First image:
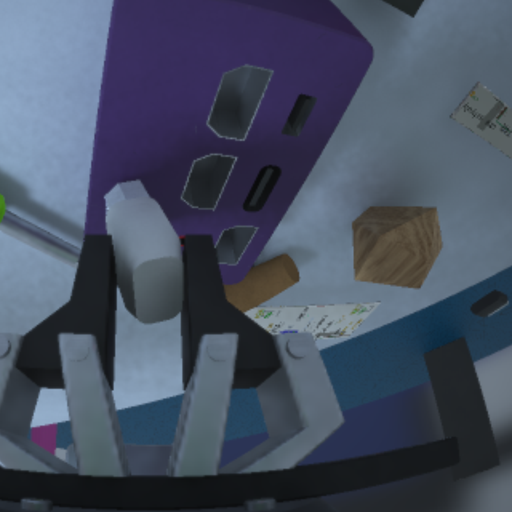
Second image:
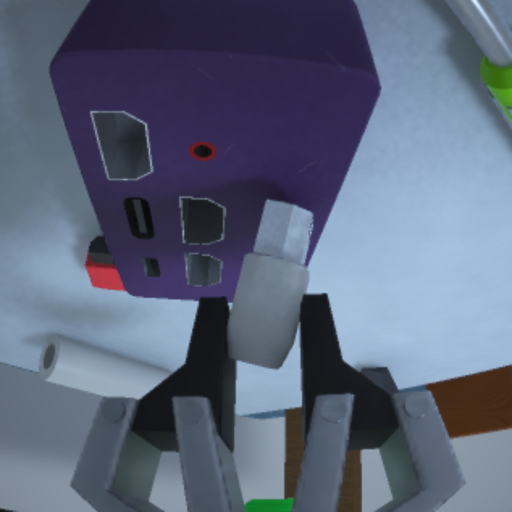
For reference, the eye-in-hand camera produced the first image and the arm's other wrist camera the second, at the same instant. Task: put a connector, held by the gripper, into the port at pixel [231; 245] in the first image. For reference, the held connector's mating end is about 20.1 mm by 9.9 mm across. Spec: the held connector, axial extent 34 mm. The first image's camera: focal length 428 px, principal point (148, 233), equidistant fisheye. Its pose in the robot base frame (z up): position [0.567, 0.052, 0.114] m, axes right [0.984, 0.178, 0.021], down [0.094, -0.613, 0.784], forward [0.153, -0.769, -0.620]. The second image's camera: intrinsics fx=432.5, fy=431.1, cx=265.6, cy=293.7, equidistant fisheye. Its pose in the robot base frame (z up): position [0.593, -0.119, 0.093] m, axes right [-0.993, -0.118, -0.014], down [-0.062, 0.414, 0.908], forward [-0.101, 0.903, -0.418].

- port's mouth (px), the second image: (124, 148)
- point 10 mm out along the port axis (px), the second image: (114, 184)
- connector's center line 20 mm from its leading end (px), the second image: (271, 300)
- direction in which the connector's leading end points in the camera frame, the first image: [-0.26, -0.52, 0.81]
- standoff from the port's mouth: 4 mm
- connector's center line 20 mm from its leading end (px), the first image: (142, 254)

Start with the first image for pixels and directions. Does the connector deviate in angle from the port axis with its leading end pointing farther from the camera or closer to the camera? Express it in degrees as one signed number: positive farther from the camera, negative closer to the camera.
+16.9

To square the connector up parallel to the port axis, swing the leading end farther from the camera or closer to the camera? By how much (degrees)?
16.9° closer
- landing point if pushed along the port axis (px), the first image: (124, 203)
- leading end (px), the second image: (291, 216)
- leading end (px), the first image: (124, 214)
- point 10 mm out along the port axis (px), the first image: (235, 271)

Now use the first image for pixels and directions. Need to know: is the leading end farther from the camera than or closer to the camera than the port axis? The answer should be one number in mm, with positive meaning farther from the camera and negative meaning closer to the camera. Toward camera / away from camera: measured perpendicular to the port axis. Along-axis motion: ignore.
-25

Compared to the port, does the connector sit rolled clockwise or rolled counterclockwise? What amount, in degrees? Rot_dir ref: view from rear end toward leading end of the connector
10.3° counterclockwise

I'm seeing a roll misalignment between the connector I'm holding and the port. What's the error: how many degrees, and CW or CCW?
10.3° CCW
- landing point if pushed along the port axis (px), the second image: (291, 201)
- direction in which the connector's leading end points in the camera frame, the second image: [0.24, -0.97, 0.09]

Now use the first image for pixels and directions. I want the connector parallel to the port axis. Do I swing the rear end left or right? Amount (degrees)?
16.2° left

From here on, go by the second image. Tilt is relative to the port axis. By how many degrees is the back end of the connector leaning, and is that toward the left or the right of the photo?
9.5°, toward the left.
